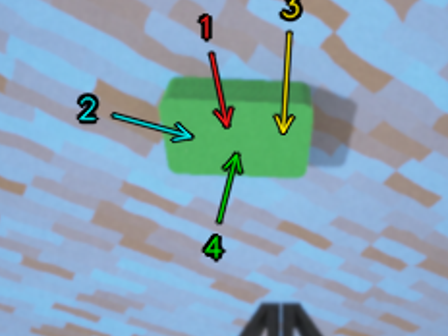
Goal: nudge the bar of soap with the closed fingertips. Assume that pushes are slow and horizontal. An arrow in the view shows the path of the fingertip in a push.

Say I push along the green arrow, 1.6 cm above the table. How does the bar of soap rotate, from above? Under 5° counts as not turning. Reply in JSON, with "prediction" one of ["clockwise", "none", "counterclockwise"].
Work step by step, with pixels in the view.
The push goes from (219, 221) to (236, 155).
In the view, it goes mostly up.
The center of mass is at (238, 129). Projected to the push's height, it's at (238, 134).
The push's line passes through the center of mass.
Pushing up, through the center of mass, slides it with almost no turn.
Answer: {"prediction": "none"}
